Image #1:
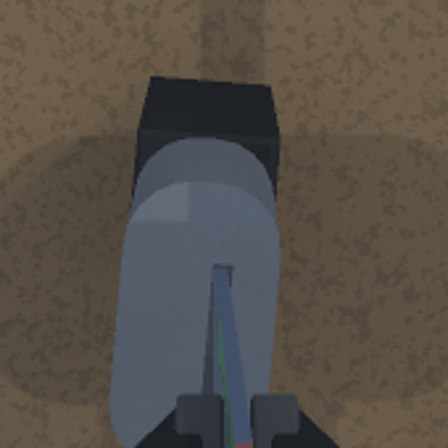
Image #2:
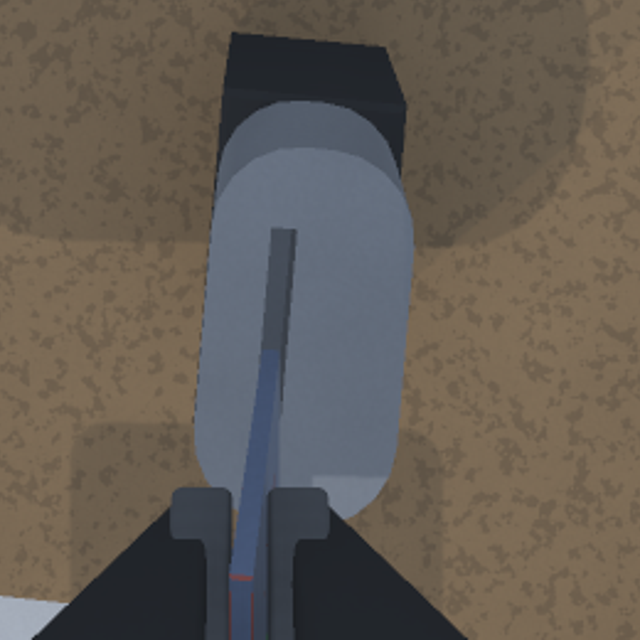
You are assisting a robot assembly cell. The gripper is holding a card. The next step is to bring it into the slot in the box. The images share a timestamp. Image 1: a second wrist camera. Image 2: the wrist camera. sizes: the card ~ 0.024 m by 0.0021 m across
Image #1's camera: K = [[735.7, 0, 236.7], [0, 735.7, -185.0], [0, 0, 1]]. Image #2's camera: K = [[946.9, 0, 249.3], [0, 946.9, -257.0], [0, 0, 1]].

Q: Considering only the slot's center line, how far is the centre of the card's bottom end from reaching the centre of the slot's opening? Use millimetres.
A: 12.3 mm

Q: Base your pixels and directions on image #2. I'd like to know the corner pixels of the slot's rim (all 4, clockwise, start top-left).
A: (271,227), (297,229), (280,419), (254,416)

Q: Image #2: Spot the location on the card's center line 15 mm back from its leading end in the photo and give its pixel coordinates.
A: (259,553)

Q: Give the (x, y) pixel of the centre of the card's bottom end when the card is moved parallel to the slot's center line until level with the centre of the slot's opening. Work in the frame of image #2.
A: (271,381)

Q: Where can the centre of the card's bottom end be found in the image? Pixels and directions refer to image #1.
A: (220,344)

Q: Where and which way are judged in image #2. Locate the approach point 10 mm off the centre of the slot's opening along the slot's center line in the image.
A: (276,372)

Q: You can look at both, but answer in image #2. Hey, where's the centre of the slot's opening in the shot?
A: (276,323)

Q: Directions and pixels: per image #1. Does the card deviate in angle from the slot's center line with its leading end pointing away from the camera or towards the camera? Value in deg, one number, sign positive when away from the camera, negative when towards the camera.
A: 0

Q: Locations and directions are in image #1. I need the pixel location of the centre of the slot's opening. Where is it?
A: (216,337)

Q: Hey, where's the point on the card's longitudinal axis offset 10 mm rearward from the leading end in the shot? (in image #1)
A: (226,395)

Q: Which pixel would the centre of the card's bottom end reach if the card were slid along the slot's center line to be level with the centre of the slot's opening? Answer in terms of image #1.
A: (220,292)

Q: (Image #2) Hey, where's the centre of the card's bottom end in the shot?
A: (271,449)

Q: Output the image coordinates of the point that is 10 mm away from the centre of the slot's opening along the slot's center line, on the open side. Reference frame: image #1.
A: (216,382)

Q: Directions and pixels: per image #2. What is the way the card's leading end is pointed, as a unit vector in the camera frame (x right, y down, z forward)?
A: [0.11, 0.01, 0.99]

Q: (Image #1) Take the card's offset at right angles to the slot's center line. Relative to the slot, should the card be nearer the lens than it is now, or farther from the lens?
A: Farther

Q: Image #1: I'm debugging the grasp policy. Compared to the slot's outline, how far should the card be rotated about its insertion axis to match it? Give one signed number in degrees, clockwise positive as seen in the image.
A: 5°

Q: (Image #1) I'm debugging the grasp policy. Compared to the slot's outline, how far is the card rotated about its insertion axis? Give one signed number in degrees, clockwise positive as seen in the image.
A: -5°
